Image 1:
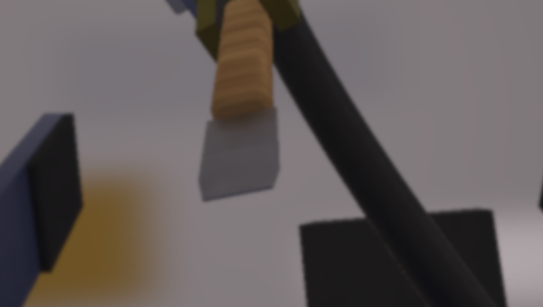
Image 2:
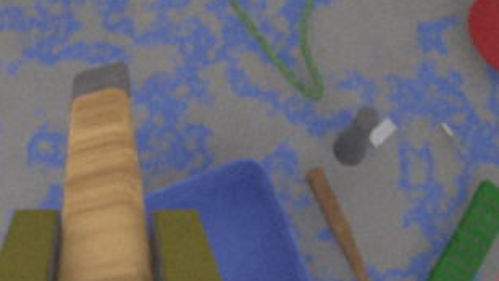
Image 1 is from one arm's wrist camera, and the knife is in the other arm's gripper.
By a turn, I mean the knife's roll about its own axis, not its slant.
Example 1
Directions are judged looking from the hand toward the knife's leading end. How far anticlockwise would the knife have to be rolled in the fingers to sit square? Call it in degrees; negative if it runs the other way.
-16
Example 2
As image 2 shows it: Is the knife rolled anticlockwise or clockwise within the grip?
Anticlockwise
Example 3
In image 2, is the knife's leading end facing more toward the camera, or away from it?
Away
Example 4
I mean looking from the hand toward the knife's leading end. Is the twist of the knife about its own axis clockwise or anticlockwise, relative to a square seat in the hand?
Anticlockwise
